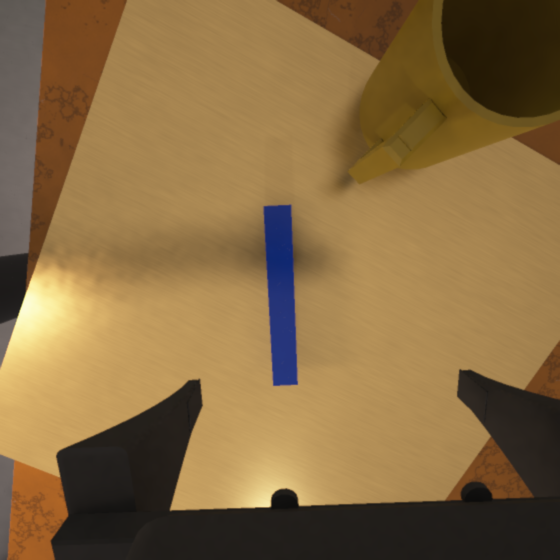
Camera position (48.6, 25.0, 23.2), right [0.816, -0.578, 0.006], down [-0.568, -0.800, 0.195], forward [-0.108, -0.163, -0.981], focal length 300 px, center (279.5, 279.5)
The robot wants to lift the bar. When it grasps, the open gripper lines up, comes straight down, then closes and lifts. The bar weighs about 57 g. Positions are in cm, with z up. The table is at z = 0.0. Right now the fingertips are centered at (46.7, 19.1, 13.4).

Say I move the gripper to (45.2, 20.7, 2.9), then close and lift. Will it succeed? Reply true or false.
false

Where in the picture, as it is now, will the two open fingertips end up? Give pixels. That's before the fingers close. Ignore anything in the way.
(208, 303) and (340, 298)
